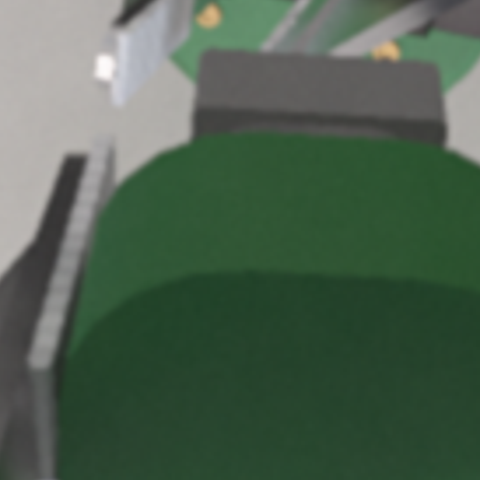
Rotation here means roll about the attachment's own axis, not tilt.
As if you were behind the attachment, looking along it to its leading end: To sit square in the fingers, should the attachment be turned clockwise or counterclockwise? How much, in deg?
counterclockwise, 4°
